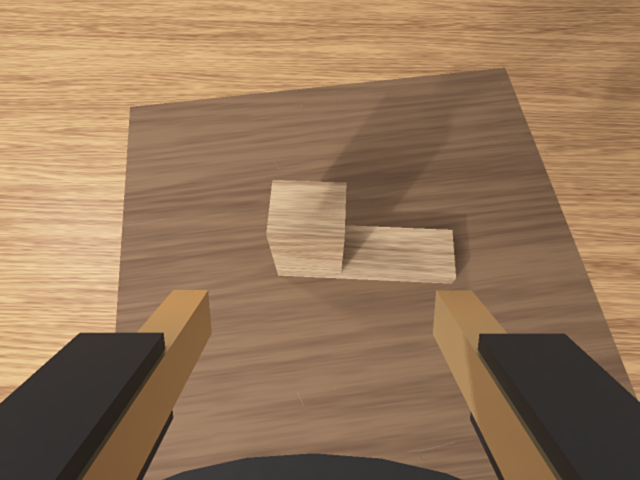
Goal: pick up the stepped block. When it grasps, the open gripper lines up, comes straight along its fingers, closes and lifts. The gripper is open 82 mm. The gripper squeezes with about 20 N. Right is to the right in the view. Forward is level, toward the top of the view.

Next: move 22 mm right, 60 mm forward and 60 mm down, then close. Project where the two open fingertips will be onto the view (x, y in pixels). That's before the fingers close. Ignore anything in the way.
(287, 231) and (435, 231)

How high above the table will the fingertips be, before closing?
45 mm

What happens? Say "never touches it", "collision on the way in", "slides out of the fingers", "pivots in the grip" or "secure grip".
collision on the way in

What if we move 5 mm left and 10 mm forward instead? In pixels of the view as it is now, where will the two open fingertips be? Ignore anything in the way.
(200, 283) and (416, 284)

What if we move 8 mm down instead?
(216, 315) and (428, 315)

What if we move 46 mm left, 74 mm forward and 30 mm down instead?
(149, 182) and (312, 181)

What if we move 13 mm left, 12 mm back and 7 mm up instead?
(166, 339) and (404, 339)

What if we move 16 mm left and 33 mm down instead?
(193, 329) and (380, 329)

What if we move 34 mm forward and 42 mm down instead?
(238, 263) and (406, 263)

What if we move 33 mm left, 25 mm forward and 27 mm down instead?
(158, 271) and (339, 271)

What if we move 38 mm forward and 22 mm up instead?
(207, 190) and (435, 190)
